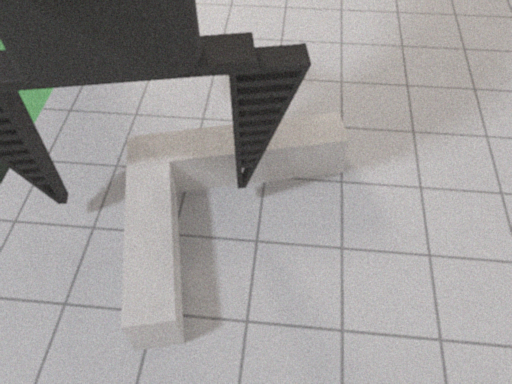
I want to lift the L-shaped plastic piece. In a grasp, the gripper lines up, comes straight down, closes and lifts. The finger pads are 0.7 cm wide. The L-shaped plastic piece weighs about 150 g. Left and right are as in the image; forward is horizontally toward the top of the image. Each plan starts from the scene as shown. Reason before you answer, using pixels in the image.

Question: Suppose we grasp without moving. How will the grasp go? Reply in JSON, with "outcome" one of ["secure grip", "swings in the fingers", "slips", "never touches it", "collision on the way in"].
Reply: Open fingertips: (67, 198) and (237, 183)
Their height above the table: 1.7 cm
Way in: clear.
The fingers overlap it by 1.3 cm from their tips.
Width at the pads: 2.4 cm
Once gripped, the pads press on it head-on.
Weight: about 150 g
Center of mass: (205, 191), 3.1 cm horizontally from the middle of where it's gripped
The pads can hold that.
Answer: {"outcome": "secure grip"}

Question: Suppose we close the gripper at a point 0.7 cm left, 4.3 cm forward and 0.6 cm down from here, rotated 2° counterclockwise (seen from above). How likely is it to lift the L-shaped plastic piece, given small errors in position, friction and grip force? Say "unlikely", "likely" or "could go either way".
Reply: Open fingertips: (75, 152) and (228, 136)
Their height above the table: 1.1 cm
Way in: clear.
Between the pads: nothing. They close 0.5 cm to the side of it.
Answer: unlikely
